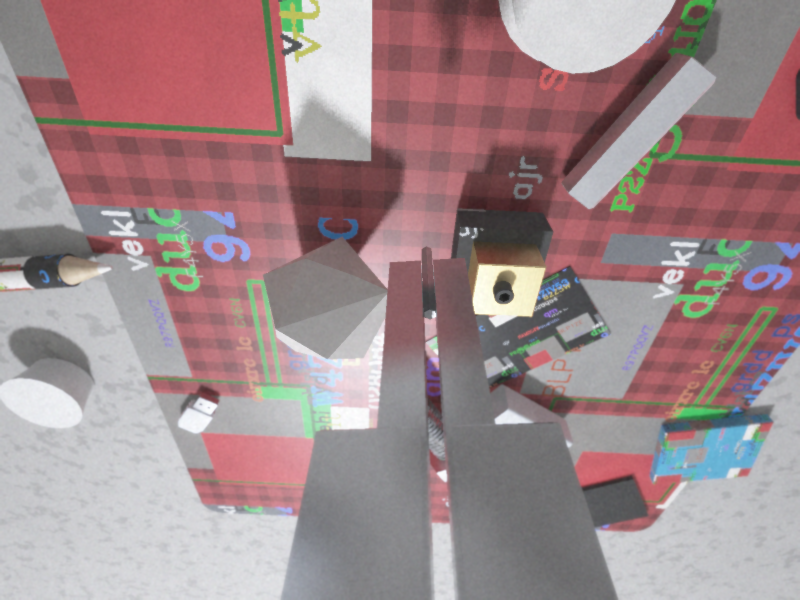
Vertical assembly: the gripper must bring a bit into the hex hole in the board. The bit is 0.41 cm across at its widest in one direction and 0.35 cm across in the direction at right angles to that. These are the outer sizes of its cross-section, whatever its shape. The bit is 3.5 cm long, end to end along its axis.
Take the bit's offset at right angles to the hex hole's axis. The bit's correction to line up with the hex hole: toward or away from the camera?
Away
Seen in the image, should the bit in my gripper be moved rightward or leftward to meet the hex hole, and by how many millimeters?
Rightward, 24.8 mm
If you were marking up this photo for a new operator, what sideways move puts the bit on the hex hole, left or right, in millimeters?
Right, 24.8 mm
